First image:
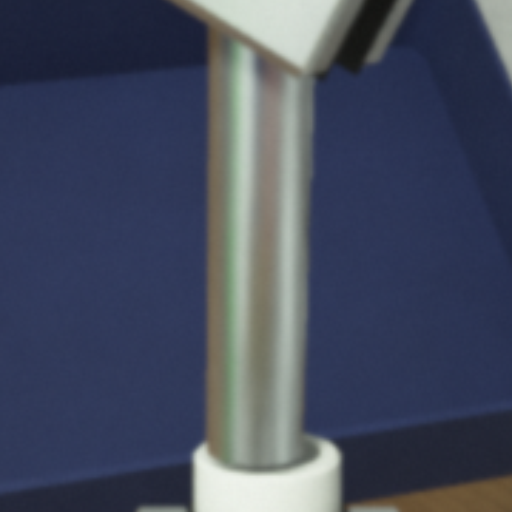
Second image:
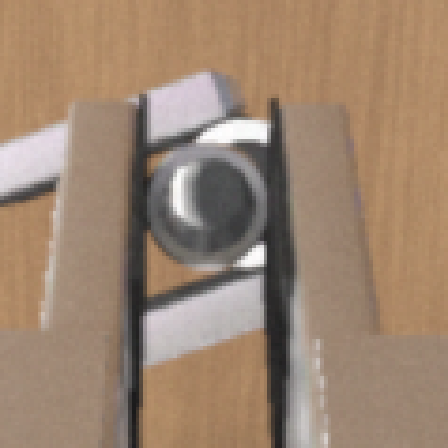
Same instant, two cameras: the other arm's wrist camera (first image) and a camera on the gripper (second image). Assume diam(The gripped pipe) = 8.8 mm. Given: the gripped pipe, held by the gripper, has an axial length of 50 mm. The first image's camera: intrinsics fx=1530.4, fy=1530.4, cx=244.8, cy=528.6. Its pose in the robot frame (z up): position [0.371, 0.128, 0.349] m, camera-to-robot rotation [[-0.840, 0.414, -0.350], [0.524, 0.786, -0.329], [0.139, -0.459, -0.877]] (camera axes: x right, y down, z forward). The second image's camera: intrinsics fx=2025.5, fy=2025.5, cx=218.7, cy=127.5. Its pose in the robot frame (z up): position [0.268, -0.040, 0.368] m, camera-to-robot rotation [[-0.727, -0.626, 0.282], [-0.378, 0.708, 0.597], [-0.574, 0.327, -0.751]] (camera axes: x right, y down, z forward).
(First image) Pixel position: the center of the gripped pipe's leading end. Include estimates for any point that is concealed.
(254, 450)
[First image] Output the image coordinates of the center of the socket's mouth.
(267, 451)
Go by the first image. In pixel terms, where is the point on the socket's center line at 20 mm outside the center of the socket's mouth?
(267, 239)
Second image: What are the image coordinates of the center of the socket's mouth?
(247, 193)
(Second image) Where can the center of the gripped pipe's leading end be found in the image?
(208, 193)
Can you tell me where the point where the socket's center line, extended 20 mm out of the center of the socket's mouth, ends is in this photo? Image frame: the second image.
(245, 194)
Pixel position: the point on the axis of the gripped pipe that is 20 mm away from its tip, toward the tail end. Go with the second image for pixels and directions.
(208, 197)
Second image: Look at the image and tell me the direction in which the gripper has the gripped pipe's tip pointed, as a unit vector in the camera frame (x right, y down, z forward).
[0.00, 0.02, 1.00]
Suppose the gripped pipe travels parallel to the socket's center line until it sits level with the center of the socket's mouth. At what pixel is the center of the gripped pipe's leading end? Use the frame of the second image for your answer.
(208, 193)
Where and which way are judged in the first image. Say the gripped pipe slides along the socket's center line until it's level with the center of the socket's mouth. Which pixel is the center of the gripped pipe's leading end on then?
(254, 464)
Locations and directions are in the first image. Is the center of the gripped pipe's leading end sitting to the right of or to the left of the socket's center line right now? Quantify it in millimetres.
Left, 1.2 mm
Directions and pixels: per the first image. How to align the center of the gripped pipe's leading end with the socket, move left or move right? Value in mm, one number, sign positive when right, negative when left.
1.2
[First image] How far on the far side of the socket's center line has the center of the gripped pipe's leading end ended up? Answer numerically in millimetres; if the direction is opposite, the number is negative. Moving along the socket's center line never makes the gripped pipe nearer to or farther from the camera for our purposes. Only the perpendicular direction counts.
-3.4
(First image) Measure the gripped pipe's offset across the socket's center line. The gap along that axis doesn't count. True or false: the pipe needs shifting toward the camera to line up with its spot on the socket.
False
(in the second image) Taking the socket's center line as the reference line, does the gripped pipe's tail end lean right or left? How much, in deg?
Right, 2°
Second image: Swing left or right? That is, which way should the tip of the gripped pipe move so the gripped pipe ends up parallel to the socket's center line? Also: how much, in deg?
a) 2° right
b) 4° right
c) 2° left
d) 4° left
a
